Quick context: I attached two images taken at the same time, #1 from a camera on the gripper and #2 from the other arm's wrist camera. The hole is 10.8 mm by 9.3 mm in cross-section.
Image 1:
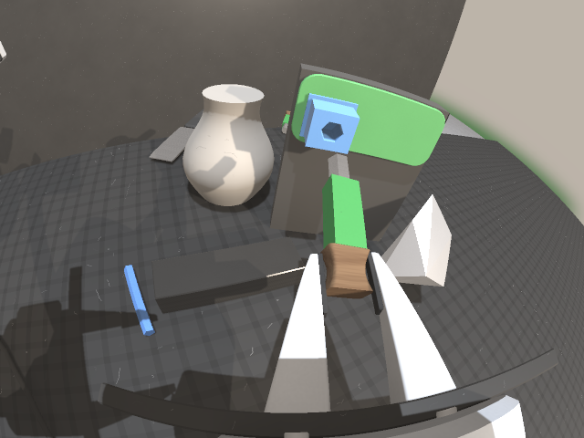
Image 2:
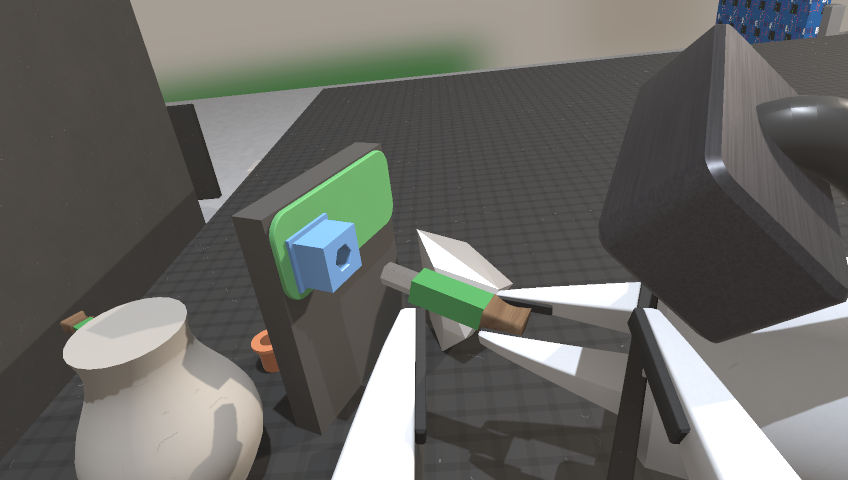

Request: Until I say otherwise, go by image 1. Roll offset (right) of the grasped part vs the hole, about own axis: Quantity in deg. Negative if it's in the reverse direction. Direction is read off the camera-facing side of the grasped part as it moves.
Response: 6
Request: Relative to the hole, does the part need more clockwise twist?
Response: No.
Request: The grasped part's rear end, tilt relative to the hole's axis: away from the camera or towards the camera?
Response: away
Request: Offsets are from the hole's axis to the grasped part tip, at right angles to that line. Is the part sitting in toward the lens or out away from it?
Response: out
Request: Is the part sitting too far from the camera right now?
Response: Yes
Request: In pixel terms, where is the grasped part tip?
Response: (338, 160)
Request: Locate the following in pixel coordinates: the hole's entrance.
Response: (332, 132)
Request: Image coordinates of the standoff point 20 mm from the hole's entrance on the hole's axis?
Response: (338, 153)
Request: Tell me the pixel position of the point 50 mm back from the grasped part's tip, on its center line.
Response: (346, 272)
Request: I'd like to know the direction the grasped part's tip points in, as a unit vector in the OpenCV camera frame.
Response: [0.05, -0.84, 0.54]
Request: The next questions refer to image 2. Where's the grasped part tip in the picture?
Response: (385, 272)
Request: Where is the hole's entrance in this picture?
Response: (343, 257)
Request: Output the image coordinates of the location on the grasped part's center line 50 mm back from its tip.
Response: (505, 319)
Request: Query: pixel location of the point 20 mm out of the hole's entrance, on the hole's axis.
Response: (386, 264)
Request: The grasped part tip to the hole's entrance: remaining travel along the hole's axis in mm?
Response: 17.9 mm
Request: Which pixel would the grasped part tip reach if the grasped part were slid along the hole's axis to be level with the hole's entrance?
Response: (347, 265)
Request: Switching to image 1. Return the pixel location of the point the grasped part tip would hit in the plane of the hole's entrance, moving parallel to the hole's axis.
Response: (332, 141)
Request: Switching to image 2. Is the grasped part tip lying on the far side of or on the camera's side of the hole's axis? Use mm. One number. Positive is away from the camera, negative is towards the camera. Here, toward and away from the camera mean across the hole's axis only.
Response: 4.1
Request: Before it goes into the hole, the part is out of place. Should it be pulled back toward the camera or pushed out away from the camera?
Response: Pulled back
